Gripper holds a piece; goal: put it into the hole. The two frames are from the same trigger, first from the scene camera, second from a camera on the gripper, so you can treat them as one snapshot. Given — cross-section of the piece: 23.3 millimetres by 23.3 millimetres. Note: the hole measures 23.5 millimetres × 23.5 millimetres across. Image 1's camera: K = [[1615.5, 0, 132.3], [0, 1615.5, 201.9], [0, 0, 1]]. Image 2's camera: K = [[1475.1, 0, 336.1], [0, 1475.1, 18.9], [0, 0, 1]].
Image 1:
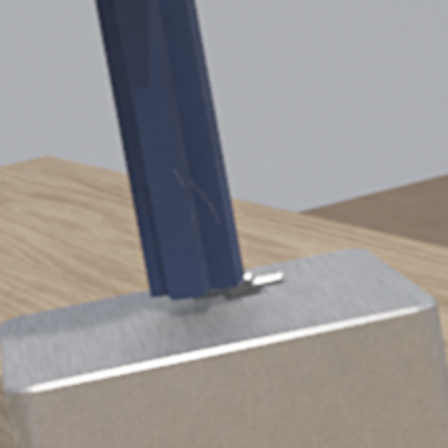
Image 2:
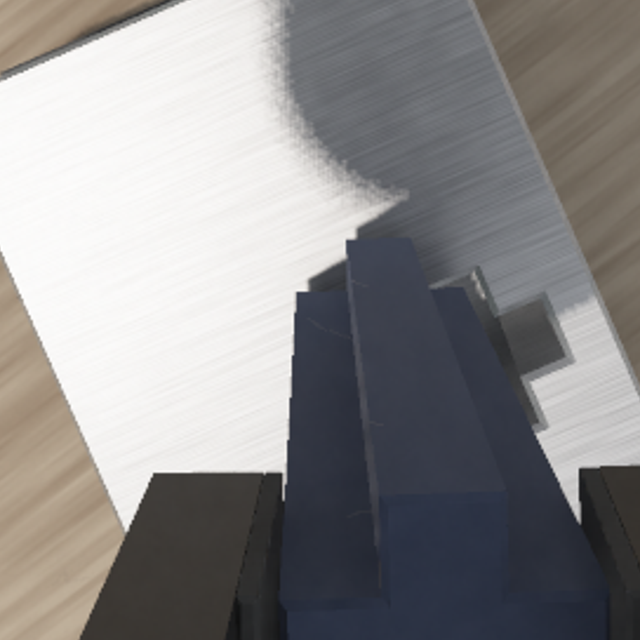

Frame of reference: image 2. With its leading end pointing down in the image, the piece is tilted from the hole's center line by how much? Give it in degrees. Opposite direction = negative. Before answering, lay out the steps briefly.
Leading end at [380, 320]
50 mm back along its center line: [401, 429]
If it were straight, that would be at [383, 436]
The difference has a component of 6.5 px up in the image
At about 9.37 px/mm, that's 6.5 / 9.37 = 0.7 mm
Its back end leans asin(0.7 / 50) = 1° that way, so its leading end points down in the image
Answer: 1
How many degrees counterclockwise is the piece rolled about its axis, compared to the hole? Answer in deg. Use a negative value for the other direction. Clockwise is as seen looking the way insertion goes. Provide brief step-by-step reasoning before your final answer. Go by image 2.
Across its leading end, its midline runs from [300, 323] to [459, 318]
Matched to the hole, that would run from [307, 352] to [453, 288]
So it's rolled about 22° clockwise
Answer: -22
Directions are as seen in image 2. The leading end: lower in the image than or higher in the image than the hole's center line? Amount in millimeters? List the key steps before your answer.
Leading end at [380, 320], hole at [478, 361]
Gap along the axis ≈ 3.9 mm
Pushed straight in, it lands at [380, 313]
Its miss has a component of 47.2 px up in the image
Scale that way ≈ 6.98 px/mm
Offset = 47.2 / 6.98 = 6.8 mm
Answer: 6.8 mm higher
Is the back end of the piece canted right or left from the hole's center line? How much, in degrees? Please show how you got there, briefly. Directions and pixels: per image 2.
Leading end at [380, 320]
50 mm back along its center line: [401, 429]
If it were straight, that would be at [383, 436]
The difference has a component of 18.3 px right
At about 9.49 px/mm, that's 18.3 / 9.49 = 1.9 mm
Its back end leans asin(1.9 / 50) = 2° that way, so its leading end points left
Answer: 2° right
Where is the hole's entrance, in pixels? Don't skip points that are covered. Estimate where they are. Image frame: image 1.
[239, 286]
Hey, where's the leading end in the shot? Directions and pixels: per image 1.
[198, 289]
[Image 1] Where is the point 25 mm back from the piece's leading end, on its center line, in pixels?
[180, 193]
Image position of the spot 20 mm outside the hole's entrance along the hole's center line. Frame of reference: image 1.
[226, 213]
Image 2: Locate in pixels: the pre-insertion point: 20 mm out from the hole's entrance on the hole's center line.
[489, 404]
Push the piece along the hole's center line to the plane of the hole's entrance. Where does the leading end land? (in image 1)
[201, 303]
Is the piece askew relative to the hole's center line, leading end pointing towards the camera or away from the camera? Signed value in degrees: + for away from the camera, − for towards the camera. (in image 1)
-2
